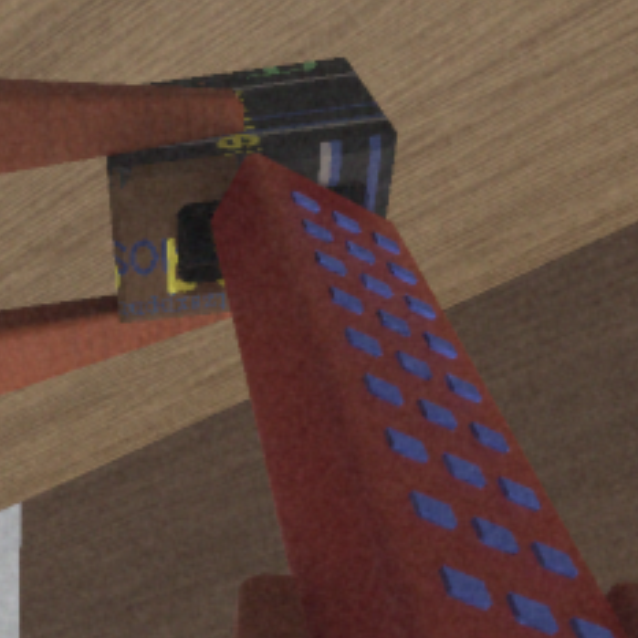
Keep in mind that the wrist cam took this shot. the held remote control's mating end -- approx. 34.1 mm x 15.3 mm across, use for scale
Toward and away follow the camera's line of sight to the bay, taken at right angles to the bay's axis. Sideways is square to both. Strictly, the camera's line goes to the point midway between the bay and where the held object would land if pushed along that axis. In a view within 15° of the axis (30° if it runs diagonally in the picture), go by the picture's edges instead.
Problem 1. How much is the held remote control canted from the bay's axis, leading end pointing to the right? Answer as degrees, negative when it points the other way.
0
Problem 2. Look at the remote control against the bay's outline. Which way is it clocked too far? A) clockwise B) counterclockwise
A
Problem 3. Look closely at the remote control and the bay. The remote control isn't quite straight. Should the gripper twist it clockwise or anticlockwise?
anticlockwise
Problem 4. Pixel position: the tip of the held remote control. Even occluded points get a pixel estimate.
[303, 225]
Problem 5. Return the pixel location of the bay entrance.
[266, 240]
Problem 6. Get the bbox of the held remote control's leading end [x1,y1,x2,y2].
[212, 154, 393, 289]
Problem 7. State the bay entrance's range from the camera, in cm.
19.6 cm
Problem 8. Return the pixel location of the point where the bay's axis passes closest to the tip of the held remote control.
[267, 242]
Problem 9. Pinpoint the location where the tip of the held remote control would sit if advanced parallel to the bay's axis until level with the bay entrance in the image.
[302, 222]
